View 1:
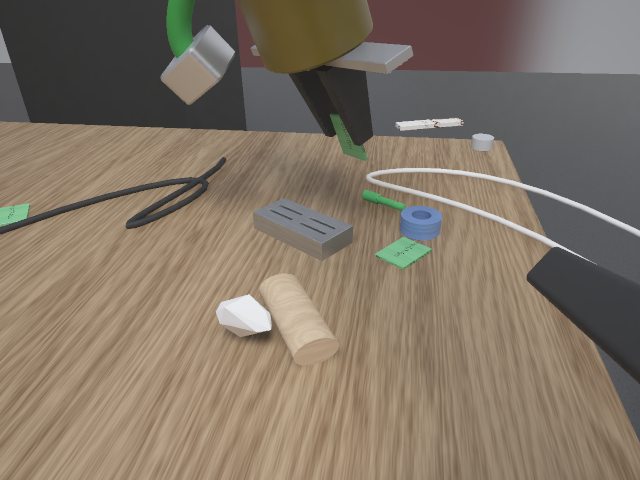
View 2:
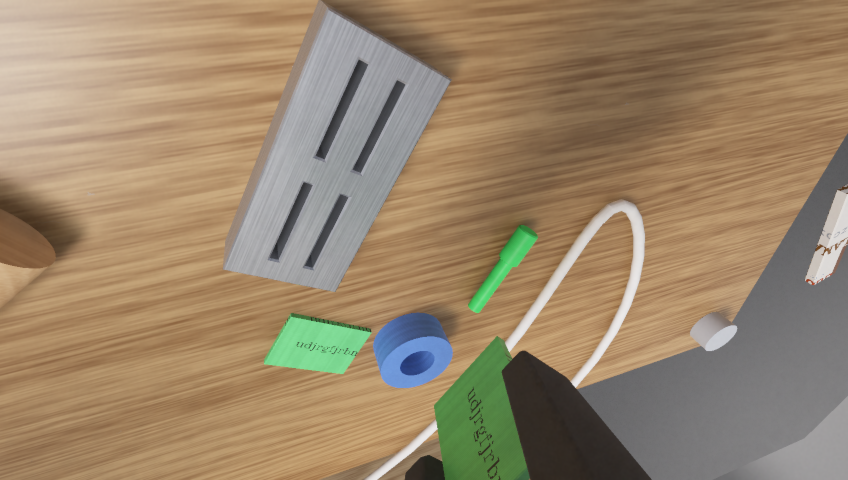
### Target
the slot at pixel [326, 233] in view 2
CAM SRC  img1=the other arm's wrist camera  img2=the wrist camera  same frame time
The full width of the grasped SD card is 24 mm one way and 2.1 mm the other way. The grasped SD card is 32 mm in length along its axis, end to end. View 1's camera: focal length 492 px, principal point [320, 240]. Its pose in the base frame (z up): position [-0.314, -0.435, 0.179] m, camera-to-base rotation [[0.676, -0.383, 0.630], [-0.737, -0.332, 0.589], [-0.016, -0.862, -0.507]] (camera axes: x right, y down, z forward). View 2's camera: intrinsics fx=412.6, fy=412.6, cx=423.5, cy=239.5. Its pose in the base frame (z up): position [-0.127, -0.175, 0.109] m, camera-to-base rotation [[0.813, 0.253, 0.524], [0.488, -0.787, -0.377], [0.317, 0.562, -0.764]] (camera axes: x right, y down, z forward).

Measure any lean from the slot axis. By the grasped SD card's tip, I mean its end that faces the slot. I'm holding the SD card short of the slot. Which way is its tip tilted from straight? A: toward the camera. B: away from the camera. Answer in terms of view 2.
B
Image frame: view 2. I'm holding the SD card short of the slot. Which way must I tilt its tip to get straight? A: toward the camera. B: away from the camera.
A
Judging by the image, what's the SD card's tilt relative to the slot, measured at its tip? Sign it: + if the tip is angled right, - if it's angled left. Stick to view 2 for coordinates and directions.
9°
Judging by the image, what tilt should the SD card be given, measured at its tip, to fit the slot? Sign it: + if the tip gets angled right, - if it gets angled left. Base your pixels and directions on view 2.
-9°
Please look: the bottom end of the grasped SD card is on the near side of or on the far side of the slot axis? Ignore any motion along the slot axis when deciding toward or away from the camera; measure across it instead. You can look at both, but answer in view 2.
far side
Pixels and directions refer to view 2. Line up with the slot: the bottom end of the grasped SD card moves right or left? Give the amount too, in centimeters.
2.1 cm left
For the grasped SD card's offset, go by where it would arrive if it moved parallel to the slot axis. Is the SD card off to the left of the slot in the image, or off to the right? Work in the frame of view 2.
It's off to the right.
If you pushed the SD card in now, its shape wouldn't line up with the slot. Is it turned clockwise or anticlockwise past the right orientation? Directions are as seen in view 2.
It's turned clockwise past it.
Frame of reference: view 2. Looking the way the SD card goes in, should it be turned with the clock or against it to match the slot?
Against it
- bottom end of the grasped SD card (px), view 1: [355, 156]
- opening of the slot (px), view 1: [322, 222]
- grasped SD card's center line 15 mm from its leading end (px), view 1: [349, 138]
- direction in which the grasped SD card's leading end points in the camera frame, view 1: [0.32, 0.72, 0.61]
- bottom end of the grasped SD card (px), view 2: [467, 372]
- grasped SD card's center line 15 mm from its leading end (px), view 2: [481, 420]
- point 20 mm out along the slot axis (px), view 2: [337, 280]
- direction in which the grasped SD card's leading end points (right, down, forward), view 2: [-0.09, -0.35, 0.93]
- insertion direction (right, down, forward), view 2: [-0.32, -0.56, 0.76]
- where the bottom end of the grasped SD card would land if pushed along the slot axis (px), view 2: [416, 268]
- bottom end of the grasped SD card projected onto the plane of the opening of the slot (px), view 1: [354, 208]
